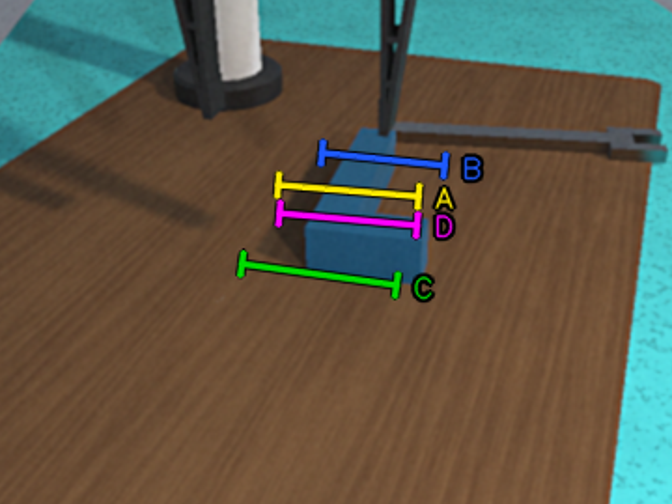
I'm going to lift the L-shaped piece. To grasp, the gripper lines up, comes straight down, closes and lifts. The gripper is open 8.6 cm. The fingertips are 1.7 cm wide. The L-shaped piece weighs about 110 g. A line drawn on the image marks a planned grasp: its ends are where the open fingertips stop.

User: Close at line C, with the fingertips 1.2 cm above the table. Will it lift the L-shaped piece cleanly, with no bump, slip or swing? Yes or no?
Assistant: No
